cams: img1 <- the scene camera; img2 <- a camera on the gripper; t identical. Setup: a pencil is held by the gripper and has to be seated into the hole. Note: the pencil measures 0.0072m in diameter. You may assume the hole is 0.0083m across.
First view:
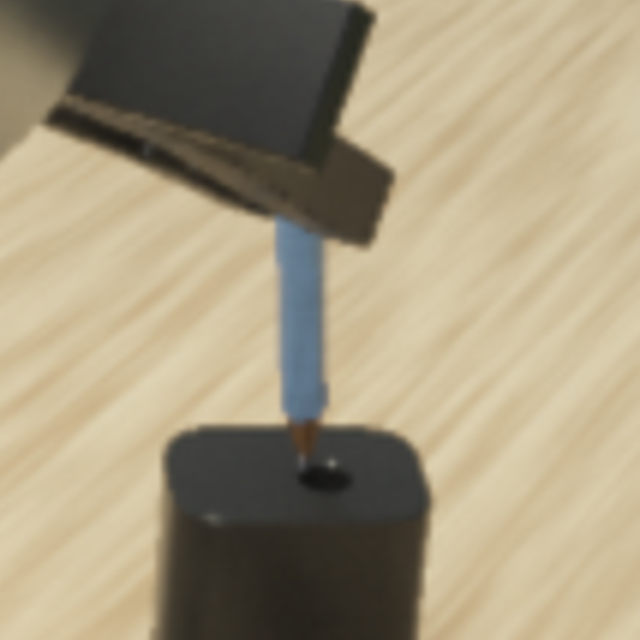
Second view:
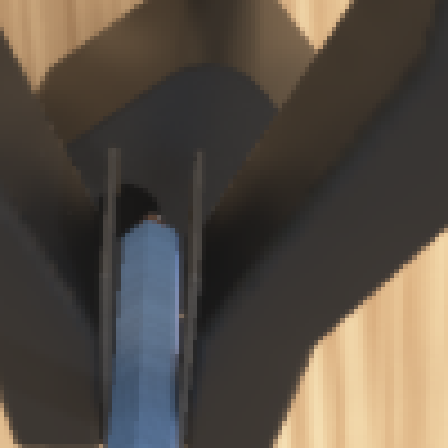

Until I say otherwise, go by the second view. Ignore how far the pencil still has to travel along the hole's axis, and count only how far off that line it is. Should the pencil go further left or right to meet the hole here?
left

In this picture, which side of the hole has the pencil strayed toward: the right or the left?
It has strayed toward the right.

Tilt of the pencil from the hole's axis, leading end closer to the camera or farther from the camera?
farther

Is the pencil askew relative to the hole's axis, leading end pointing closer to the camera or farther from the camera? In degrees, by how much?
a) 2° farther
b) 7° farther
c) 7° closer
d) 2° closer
b
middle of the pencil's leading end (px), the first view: (305, 469)
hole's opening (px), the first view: (325, 477)
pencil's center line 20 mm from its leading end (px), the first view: (303, 359)
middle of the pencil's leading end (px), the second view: (153, 214)
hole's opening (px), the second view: (126, 214)
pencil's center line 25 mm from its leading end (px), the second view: (149, 291)
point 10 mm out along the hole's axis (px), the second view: (120, 250)
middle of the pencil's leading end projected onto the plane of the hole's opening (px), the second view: (153, 214)
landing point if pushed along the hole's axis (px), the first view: (305, 470)

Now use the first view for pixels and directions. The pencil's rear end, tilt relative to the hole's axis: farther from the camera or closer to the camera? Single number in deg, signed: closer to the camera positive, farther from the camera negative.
4

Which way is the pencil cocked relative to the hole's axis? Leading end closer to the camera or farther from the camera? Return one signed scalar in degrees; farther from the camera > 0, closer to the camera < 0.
4
